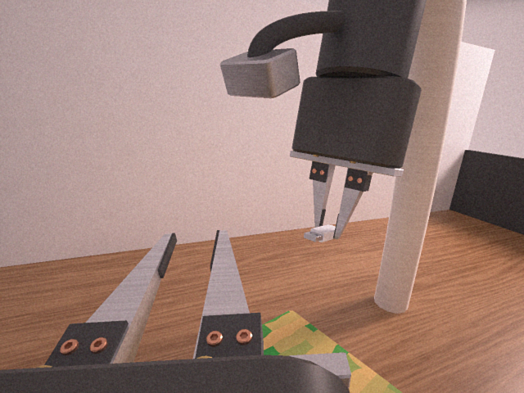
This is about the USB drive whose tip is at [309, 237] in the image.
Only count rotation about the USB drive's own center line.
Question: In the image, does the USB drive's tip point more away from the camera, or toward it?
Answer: toward
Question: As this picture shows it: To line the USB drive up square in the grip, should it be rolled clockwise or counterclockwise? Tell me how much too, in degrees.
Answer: 0°
